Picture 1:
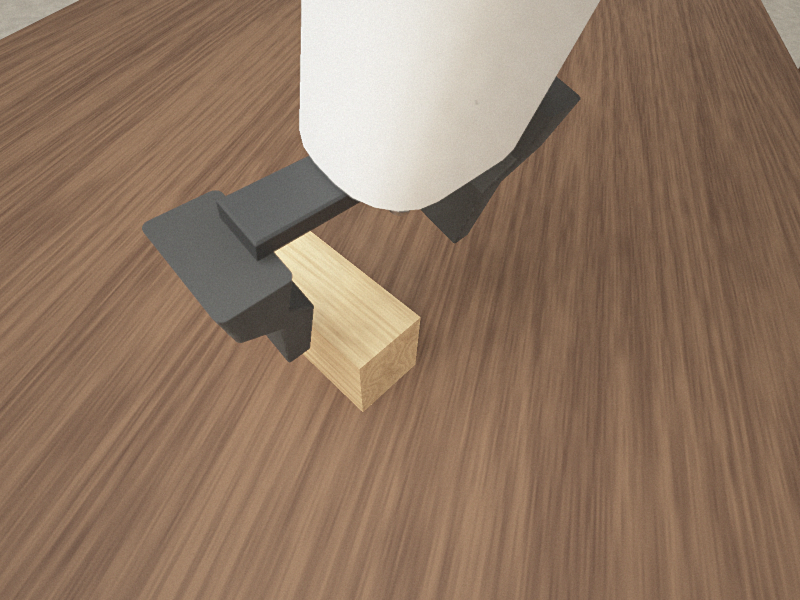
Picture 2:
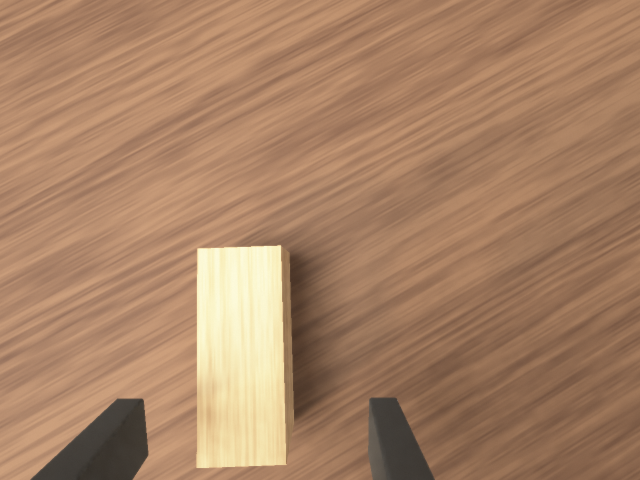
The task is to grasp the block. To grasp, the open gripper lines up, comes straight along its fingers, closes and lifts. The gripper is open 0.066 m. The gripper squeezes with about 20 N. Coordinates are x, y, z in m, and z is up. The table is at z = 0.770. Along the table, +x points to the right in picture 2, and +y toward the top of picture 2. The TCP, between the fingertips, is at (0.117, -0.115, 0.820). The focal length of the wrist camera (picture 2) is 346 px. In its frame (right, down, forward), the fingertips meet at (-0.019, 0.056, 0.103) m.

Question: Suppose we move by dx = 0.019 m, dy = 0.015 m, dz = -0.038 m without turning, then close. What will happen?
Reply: A finger hits the block on the way in.

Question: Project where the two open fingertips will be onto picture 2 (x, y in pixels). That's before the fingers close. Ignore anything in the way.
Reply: (241, 350) and (401, 349)

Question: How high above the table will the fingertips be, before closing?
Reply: 0.011 m
